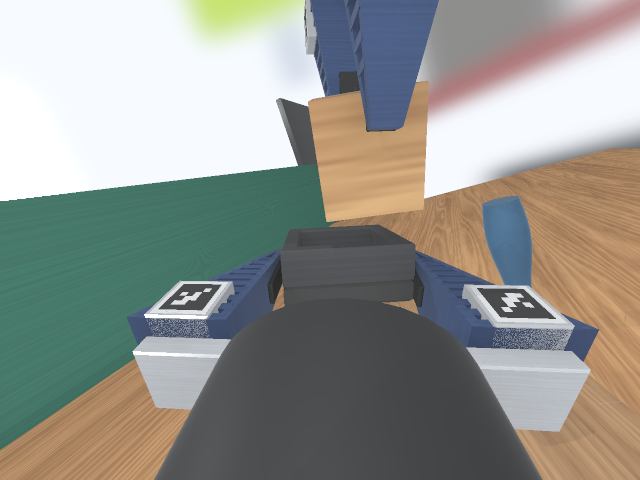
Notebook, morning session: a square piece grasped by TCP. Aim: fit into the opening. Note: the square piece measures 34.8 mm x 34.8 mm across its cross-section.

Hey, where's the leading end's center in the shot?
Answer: [367, 198]

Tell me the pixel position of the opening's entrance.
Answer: [340, 235]

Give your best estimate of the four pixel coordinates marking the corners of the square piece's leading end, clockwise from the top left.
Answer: [325, 190], [399, 180], [423, 209], [326, 222]

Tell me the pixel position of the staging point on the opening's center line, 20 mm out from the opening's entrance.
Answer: [338, 191]

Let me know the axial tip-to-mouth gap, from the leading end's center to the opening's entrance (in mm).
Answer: 16.9 mm

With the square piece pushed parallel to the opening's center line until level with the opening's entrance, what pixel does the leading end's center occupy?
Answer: [367, 238]

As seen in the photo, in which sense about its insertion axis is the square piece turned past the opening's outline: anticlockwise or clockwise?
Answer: clockwise

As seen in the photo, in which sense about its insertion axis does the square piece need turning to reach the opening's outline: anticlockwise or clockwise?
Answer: anticlockwise

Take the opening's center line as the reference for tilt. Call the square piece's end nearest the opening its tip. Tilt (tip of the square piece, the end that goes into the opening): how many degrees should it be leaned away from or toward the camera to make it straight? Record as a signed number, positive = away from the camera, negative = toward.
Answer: -18°

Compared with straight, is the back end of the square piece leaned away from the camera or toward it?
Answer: Toward the camera

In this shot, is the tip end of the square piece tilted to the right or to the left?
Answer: It's tilted to the right.

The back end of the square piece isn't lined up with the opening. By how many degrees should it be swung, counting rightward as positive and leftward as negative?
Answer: +4°

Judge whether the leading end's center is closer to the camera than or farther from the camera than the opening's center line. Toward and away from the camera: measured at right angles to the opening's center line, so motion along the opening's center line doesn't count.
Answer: closer

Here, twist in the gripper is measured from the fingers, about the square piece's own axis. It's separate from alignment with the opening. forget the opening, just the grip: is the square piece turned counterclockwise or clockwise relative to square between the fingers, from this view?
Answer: clockwise

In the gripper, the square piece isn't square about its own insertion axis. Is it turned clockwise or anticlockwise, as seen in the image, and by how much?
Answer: clockwise, 9°

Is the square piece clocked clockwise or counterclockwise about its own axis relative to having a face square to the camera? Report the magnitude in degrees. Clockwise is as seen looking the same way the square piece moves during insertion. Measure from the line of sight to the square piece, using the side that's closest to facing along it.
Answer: counterclockwise, 7°

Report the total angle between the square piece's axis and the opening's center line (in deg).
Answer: 19°
